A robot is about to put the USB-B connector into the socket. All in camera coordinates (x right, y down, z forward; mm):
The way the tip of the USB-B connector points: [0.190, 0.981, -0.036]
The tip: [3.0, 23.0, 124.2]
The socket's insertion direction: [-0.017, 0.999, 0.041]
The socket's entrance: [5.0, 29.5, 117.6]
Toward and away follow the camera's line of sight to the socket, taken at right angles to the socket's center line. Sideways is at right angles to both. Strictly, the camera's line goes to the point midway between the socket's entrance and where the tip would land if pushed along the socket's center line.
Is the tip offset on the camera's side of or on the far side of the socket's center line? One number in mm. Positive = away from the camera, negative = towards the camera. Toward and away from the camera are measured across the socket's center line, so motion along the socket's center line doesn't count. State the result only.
+6.8
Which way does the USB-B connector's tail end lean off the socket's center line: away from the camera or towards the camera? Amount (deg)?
away, 4 deg
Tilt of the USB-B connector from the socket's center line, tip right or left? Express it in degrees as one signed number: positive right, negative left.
+12
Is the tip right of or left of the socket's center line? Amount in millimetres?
left, 2.4 mm
